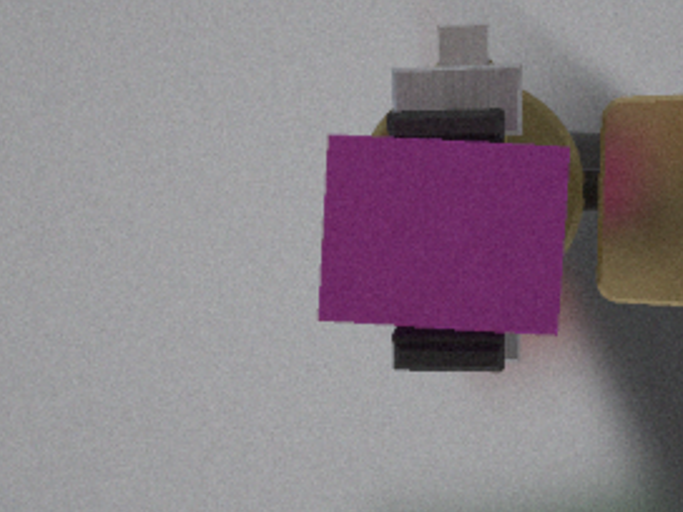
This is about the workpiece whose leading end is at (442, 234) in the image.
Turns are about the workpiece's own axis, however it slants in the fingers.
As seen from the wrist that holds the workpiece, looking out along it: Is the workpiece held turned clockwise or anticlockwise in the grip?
anticlockwise
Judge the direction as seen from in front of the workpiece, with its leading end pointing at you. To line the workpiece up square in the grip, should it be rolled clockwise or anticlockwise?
anticlockwise
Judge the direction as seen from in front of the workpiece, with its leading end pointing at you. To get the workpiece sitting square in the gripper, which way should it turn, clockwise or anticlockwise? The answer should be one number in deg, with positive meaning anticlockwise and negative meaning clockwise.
4.4
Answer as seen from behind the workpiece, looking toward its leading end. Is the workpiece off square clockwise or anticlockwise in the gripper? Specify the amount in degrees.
4.4° anticlockwise
